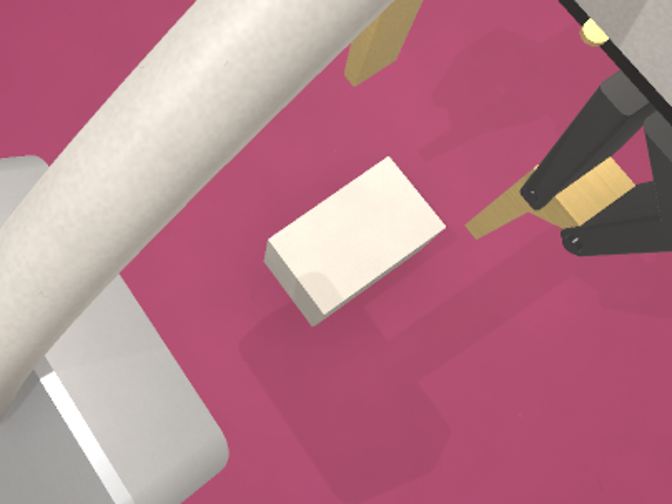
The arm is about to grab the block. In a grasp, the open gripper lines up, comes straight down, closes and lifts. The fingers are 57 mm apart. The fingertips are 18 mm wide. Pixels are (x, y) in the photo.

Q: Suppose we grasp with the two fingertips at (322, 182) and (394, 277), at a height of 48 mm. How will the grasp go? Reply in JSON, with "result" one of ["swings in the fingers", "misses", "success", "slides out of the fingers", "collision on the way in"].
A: {"result": "misses"}
